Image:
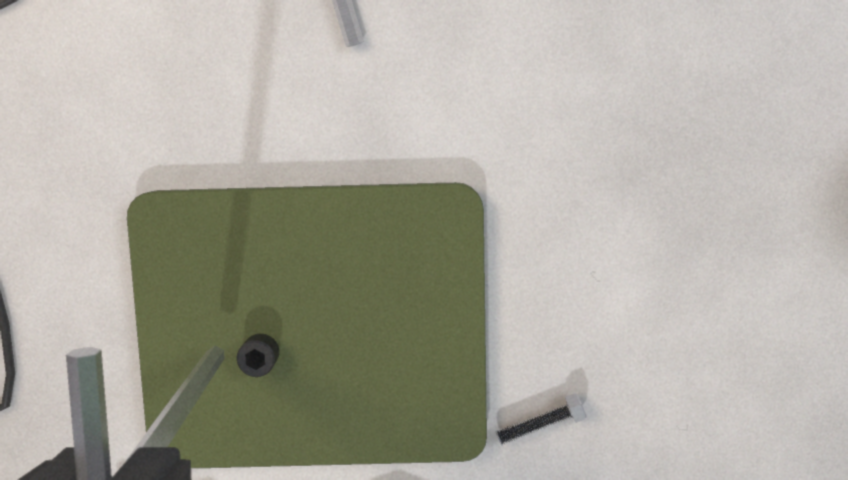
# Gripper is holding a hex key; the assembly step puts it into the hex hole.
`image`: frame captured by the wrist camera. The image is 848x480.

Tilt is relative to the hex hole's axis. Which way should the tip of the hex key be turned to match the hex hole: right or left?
Right
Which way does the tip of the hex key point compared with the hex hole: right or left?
Left
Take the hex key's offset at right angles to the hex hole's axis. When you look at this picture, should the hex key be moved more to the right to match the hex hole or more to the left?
right
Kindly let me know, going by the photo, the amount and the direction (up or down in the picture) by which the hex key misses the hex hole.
Up, 1.8 mm
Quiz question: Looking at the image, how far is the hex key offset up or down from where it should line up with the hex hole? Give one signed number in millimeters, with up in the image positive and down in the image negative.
+1.8 mm
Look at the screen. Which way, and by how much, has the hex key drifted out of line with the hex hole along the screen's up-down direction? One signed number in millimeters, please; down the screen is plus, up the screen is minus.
-1.8 mm
